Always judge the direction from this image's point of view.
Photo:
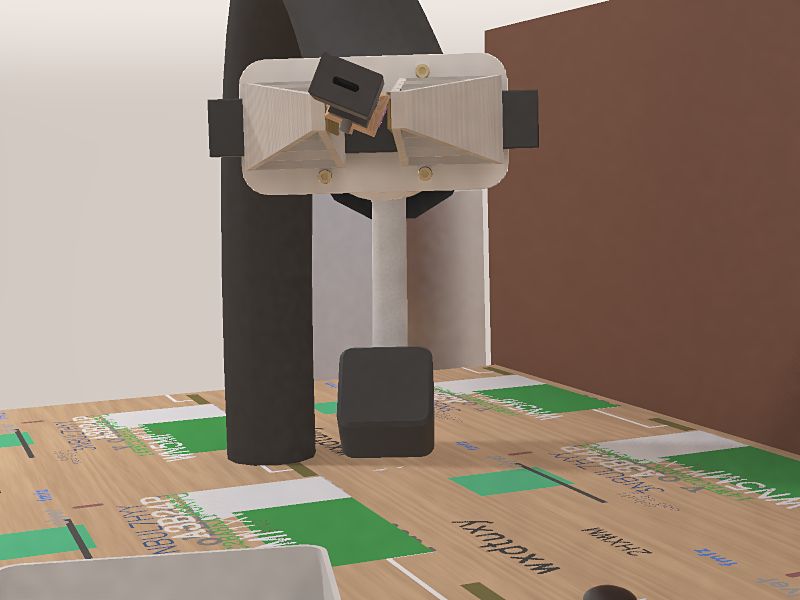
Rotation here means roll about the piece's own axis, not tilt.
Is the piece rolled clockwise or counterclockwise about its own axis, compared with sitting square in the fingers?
clockwise
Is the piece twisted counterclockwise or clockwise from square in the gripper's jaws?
clockwise
